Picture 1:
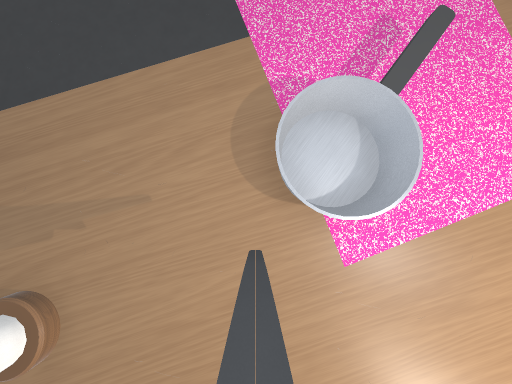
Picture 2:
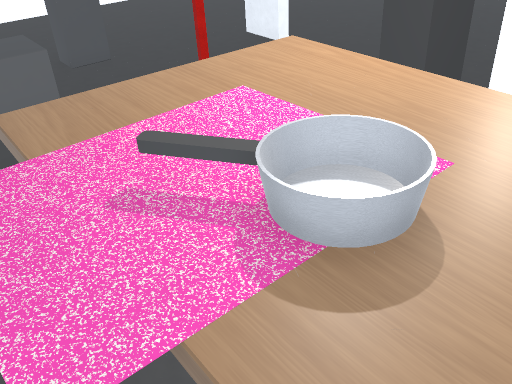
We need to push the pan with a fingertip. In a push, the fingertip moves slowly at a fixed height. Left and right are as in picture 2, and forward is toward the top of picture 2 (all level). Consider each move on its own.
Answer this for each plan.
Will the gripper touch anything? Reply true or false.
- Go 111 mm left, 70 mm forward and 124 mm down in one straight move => true
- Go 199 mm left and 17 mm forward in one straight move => false
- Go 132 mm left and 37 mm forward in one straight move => false
